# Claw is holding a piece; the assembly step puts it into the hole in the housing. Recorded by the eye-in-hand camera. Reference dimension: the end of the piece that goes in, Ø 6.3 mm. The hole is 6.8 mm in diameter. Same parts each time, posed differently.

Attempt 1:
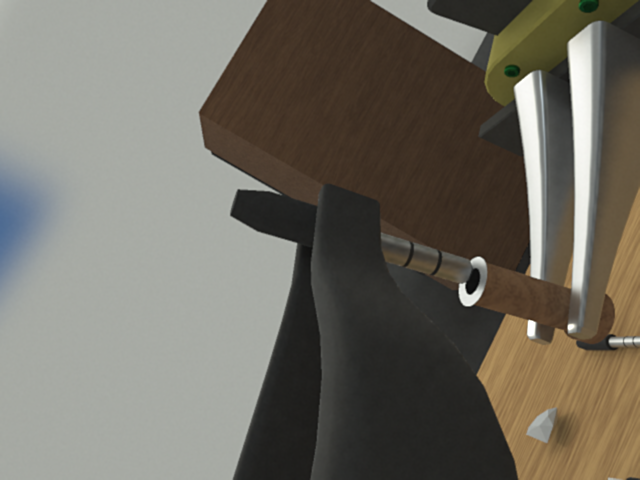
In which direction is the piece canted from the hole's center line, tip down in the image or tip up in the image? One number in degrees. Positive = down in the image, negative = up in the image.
0

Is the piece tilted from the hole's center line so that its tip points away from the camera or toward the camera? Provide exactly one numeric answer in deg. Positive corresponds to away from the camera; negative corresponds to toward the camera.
0

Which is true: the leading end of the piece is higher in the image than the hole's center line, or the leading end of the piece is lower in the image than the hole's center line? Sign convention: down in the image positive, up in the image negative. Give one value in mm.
-2

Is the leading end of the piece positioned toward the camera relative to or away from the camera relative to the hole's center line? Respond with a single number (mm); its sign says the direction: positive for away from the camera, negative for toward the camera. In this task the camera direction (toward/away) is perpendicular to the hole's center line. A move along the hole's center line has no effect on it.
3
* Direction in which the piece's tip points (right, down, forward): [0.93, 0.28, 0.22]
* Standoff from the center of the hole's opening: 0 mm

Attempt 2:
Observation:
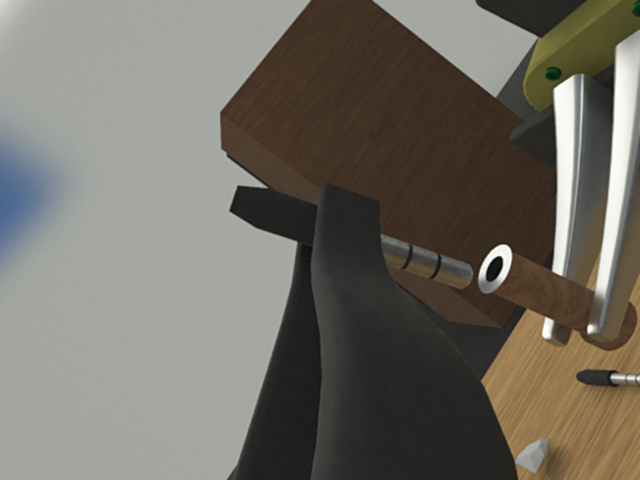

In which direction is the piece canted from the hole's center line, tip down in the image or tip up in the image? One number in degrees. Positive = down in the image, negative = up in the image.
-5

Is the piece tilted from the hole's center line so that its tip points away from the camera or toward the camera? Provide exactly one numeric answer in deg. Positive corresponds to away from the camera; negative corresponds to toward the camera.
-1

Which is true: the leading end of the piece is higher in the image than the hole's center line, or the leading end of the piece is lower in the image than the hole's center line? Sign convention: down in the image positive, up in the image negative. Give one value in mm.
5

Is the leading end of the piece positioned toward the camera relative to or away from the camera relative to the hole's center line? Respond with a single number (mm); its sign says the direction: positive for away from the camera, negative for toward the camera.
6
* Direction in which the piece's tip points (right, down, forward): [0.93, 0.31, 0.18]
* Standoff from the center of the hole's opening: 2 mm

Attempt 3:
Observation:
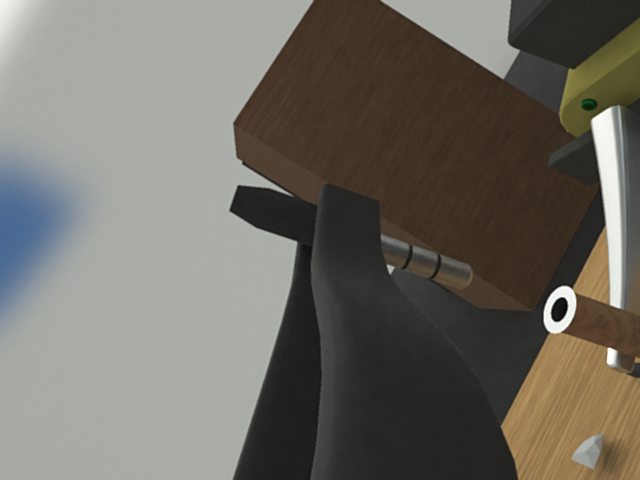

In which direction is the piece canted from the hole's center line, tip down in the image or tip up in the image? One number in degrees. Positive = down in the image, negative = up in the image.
0

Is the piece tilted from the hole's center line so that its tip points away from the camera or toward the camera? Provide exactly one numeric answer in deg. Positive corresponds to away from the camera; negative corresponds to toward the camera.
0

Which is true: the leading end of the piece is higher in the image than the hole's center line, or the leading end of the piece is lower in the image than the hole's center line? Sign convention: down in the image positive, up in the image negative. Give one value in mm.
0

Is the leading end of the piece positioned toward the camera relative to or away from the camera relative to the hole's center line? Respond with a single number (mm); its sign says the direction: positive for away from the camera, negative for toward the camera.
0
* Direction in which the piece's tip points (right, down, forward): [0.93, 0.32, 0.18]
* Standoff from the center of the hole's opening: 26 mm

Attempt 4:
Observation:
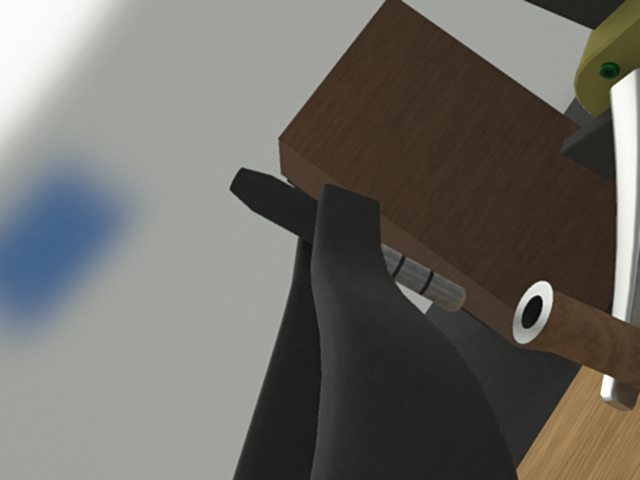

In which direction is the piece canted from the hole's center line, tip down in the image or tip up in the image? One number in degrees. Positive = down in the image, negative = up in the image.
5

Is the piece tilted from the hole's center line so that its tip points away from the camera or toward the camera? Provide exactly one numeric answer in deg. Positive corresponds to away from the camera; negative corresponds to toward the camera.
-6

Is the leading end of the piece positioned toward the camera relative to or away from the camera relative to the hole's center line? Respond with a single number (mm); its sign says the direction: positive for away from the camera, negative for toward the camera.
28
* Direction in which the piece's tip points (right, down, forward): [0.88, 0.48, -0.01]
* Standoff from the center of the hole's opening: 2 mm

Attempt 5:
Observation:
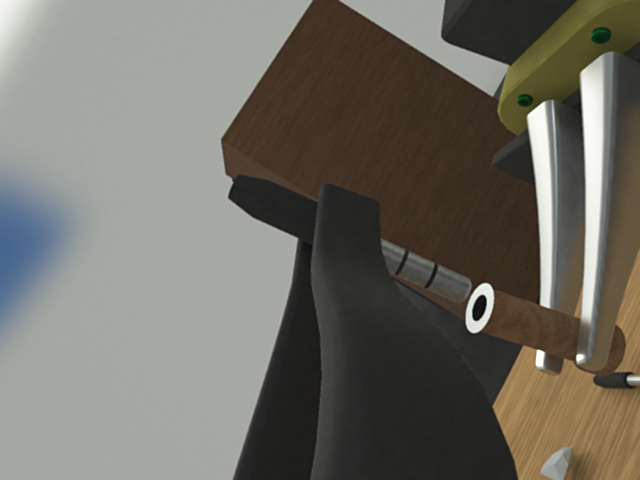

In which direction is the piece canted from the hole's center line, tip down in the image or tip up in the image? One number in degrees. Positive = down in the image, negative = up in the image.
6

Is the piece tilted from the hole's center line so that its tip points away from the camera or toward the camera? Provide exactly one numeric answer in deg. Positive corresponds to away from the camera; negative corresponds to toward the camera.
-10

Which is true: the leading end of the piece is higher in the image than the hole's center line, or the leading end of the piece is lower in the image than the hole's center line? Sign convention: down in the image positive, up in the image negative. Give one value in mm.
-3

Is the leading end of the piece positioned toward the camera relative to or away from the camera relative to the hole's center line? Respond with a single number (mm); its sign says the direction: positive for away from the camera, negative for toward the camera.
-3
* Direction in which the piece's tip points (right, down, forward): [0.91, 0.41, 0.00]
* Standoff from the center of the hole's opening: 6 mm

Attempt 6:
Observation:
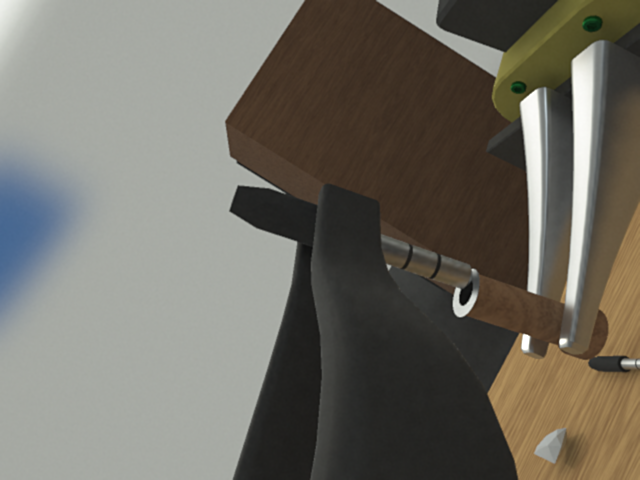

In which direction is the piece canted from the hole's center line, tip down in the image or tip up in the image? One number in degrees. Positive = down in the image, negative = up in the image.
0

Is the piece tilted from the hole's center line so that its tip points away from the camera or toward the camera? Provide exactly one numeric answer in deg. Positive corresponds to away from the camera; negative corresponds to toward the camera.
0

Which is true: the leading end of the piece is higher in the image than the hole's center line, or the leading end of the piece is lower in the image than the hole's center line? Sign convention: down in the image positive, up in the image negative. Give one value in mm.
-4

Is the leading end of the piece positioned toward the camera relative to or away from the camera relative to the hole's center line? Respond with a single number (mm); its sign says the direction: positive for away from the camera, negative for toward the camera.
0
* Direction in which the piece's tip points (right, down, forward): [0.93, 0.31, 0.18]
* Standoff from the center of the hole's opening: 1 mm

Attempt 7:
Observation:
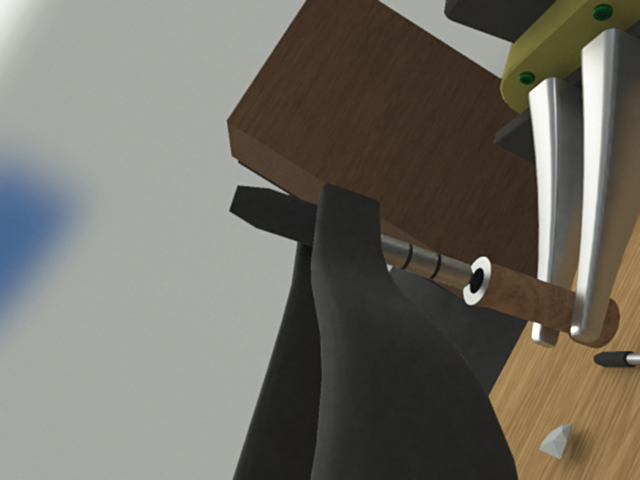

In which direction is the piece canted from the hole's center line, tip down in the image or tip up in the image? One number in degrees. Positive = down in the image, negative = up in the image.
0

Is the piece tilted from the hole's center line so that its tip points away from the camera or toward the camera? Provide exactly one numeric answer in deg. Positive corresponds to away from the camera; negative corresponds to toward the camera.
0

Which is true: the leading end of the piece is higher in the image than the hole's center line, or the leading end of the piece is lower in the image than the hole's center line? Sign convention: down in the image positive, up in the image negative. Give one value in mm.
0

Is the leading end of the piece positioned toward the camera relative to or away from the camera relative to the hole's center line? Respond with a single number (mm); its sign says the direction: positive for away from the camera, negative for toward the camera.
0
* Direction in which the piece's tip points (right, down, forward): [0.93, 0.31, 0.18]
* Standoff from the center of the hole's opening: 2 mm

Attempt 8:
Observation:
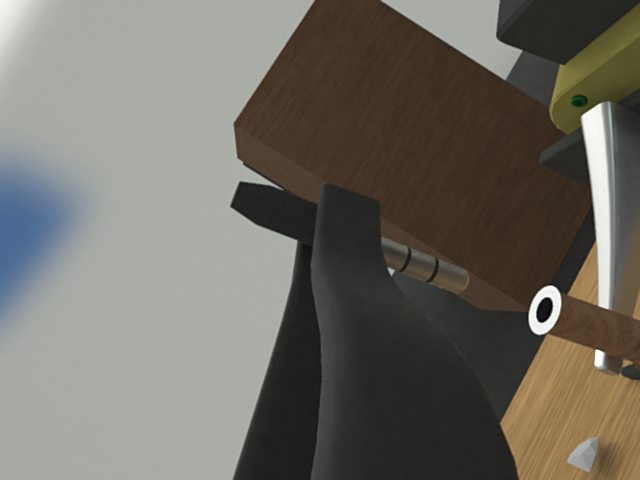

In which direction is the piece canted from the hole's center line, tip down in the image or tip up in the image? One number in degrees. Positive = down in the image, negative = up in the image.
2

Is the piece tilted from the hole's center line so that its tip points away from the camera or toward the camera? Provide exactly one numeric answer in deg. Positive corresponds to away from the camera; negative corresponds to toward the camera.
2

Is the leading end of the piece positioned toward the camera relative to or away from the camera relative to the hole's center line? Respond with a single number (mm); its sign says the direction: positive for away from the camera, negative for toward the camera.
4
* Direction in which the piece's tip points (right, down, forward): [0.91, 0.35, 0.21]
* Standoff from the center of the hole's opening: 20 mm
